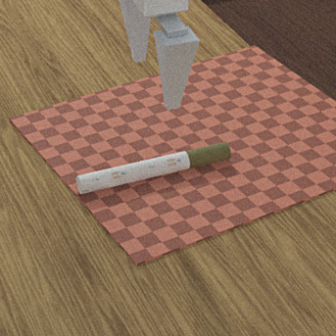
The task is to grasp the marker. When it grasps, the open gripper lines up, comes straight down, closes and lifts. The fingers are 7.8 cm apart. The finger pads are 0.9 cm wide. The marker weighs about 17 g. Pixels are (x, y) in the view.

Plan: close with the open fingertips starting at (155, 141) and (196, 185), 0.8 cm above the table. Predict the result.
It's held firmly, and lifts cleanly.
